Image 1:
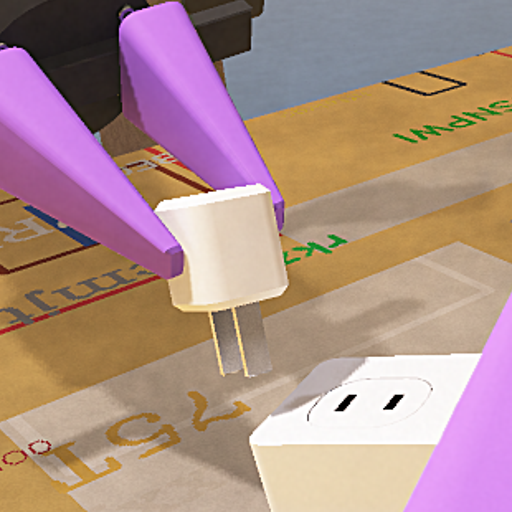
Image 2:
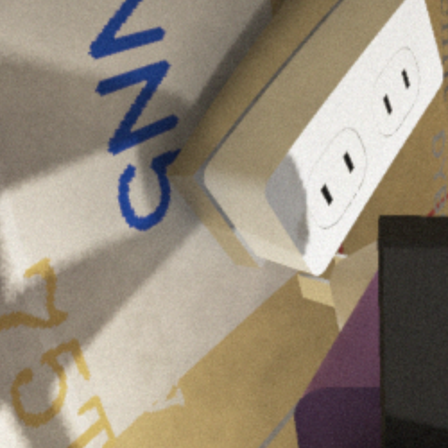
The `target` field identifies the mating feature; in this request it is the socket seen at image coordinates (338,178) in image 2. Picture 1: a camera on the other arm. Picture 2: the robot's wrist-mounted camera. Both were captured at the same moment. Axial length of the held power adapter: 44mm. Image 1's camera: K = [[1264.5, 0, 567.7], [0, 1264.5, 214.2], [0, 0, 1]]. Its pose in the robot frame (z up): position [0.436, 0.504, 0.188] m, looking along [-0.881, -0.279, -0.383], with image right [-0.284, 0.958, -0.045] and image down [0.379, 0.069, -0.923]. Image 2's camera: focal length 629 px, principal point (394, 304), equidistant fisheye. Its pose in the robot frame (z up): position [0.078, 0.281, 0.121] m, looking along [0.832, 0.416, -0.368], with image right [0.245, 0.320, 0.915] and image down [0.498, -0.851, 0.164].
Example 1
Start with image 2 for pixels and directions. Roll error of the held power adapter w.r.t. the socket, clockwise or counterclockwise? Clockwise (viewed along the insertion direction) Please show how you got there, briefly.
Across its tip, its midline runs from (317, 263) to (322, 285)
Matched to the socket, that would run from (313, 267) to (325, 281)
So it's rolled about 29° clockwise
Answer: clockwise
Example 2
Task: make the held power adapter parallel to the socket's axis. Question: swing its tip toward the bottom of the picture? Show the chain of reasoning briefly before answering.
Tip at (319, 274)
10 mm back along its center line: (345, 281)
If it were straight, that would be at (351, 284)
The difference has a component of 2.2 px toward the top of the picture
At about 3.94 px/mm, that's 2.2 / 3.94 = 0.6 mm
Its tail end leans asin(0.6 / 10) = 3° that way, so its tip points toward the bottom of the picture
Answer: no
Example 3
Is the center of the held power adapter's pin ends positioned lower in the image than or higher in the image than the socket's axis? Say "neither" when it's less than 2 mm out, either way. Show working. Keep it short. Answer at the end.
Tip at (319, 274), socket at (338, 178)
Gap along the axis ≈ 10.1 mm
Pushed straight in, it lands at (289, 264)
Its miss has a component of 96.3 px toward the bottom of the picture
Scale that way ≈ 3.61 px/mm
Offset = 96.3 / 3.61 = 26.7 mm
Answer: lower
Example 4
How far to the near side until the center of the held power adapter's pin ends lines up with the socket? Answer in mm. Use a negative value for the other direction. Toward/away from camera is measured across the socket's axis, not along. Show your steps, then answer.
Image 2: tip at (319, 274), socket at (338, 178)
Image 1: tip at (246, 373), socket at (369, 402)
Let g be the gap along the axis, d the offset away from image 2's camera, and s the offset downward in image 2
s ≈ 26.7 mm
In image 2 it looks 0.9 mm out along the axis: 0.84 g + 0.54 d - 0.05 s = 0.9
In image 1 it looks 14.7 mm out along the axis: 0.9 g - 0.44 d + 0.02 s = 14.7
Solving: g = 10.1 mm, d = -11.6 mm
Answer: -11.6
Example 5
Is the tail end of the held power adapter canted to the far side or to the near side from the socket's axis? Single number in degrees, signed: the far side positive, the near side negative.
-15
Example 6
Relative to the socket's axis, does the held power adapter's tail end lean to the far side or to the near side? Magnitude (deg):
15 degrees to the near side
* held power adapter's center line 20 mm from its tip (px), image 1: (230, 291)
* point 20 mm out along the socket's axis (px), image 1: (349, 326)
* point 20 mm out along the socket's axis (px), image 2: (398, 192)
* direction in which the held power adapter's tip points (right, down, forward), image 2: [-0.73, -0.21, 0.65]
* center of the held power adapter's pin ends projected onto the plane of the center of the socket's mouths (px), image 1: (257, 410)
